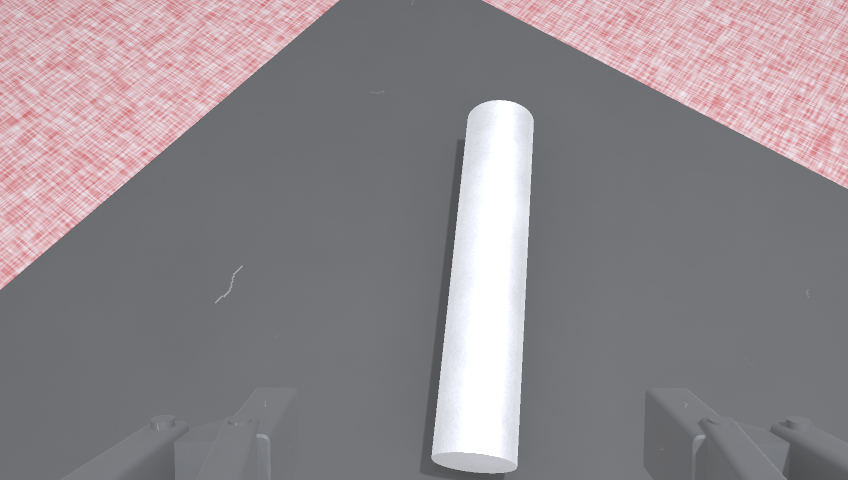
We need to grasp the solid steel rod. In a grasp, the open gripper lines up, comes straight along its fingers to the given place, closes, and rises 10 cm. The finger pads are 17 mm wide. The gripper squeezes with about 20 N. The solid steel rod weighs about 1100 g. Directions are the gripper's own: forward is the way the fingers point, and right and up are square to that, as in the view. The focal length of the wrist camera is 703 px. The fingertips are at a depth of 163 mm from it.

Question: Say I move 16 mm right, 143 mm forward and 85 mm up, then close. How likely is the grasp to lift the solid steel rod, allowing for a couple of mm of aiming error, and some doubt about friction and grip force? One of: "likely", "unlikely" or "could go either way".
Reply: unlikely
